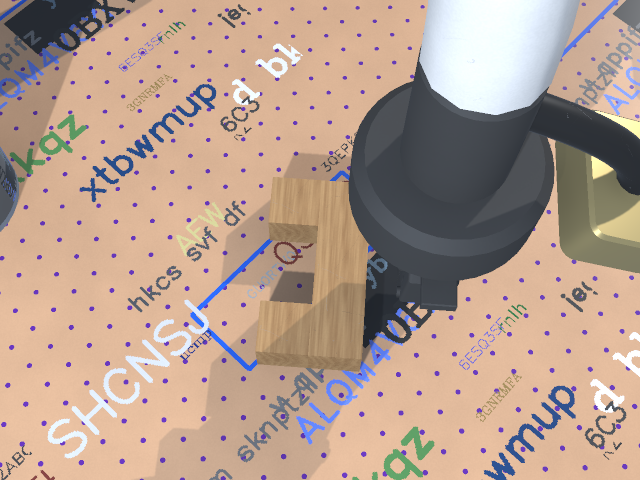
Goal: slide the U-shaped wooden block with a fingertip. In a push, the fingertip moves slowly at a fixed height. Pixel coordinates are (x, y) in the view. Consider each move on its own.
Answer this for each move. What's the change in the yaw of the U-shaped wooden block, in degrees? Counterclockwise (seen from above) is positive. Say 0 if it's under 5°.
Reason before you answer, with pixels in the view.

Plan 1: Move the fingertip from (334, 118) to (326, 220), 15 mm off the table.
Center of mass: (322, 273)
The line of the push goes through the center of mass.
That leaves almost no lever to turn it.
Answer: 0

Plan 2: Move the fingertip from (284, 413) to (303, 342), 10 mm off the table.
Center of mass: (322, 273)
Looking along the push, its line passes 1 mm left of the center of mass.
That leaves almost no lever to turn it.
Answer: 0

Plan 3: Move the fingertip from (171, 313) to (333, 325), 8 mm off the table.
Center of mass: (322, 273)
Looking along the push, its line passes 26 mm right of the center of mass.
Pushing on the right turns it counterclockwise.
Answer: 38

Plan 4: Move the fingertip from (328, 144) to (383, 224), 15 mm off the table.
Center of mass: (322, 273)
Looking along the push, its line passes 40 mm left of the center of mass.
Pushing on the left turns it clockwise.
Answer: -21

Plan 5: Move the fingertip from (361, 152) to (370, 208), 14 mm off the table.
Center of mass: (322, 273)
Looking along the push, its line passes 29 mm left of the center of mass.
Pushing on the left turns it clockwise.
Answer: -8

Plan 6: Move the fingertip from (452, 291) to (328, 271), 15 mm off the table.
Center of mass: (322, 273)
The line of the push goes through the center of mass.
That leaves almost no lever to turn it.
Answer: 0

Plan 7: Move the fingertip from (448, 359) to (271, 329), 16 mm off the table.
Center of mass: (322, 273)
Looking along the push, its line passes 35 mm left of the center of mass.
Pushing on the left turns it clockwise.
Answer: -46

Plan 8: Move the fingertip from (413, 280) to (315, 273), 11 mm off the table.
Center of mass: (322, 273)
The line of the push goes through the center of mass.
That leaves almost no lever to turn it.
Answer: 0
